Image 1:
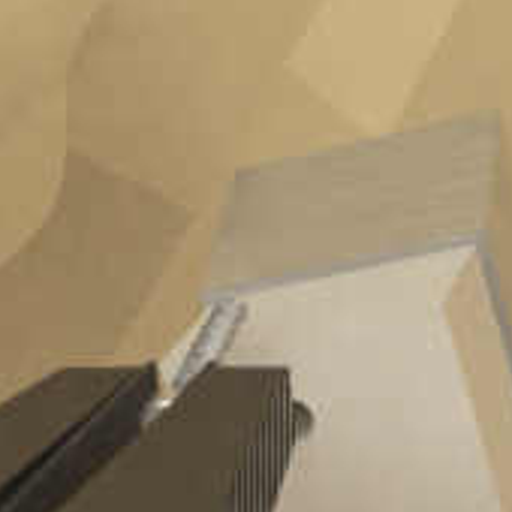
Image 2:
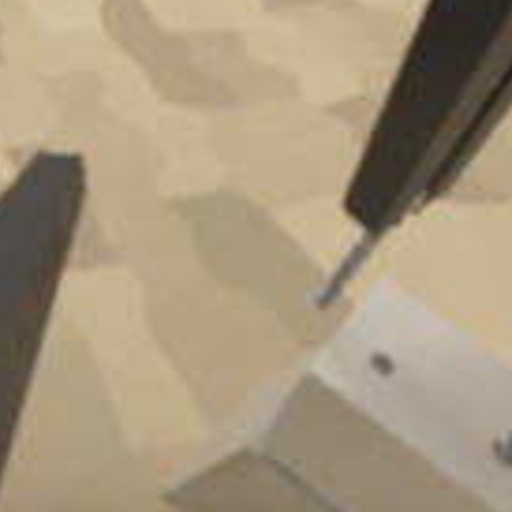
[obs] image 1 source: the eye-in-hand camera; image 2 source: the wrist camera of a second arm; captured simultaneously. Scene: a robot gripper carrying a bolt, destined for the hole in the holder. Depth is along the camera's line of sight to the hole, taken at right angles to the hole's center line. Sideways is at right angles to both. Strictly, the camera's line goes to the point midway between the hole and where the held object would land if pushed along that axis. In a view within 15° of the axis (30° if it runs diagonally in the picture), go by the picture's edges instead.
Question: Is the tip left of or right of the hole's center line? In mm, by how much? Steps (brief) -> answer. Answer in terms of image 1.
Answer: Tip at (231, 309), hole at (291, 421)
Gap along the axis ≈ 2.6 mm
Pushed straight in, it lands at (239, 299)
Its miss has a component of 44.1 px left
Scale that way ≈ 11.11 px/mm
Offset = 44.1 / 11.11 = 4.0 mm
Answer: 4.0 mm left

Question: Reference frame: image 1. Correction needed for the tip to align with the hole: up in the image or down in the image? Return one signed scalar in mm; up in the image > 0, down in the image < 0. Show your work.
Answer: Tip at (231, 309), hole at (291, 421)
Gap along the axis ≈ 2.6 mm
Pushed straight in, it lands at (239, 299)
Its miss has a component of 120.7 px up in the image
Scale that way ≈ 10.65 px/mm
Offset = 120.7 / 10.65 = 11.3 mm
Answer: -11.3

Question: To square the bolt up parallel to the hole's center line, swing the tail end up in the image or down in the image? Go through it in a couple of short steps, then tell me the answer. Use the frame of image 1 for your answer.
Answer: Tip at (231, 309)
10 mm back along its center line: (207, 354)
If it were straight, that would be at (198, 347)
The difference has a component of 7.6 px down in the image
At about 11.52 px/mm, that's 7.6 / 11.52 = 0.7 mm
Its tail end leans asin(0.7 / 10) = 4° that way, so its tip points up in the image
Answer: Up
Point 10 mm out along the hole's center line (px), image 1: (262, 464)
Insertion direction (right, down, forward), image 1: [0.08, -0.32, 0.94]
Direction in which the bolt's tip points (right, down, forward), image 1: [0.01, -0.38, 0.92]
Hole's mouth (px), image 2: (383, 362)
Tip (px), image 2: (318, 303)
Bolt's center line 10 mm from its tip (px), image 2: (354, 257)
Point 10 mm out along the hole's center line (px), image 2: (416, 316)
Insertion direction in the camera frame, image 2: [-0.39, 0.74, 0.55]
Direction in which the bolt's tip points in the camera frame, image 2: [-0.47, 0.71, 0.53]
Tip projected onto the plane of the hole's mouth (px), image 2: (310, 315)

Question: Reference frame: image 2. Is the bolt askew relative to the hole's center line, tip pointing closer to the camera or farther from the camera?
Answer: Closer
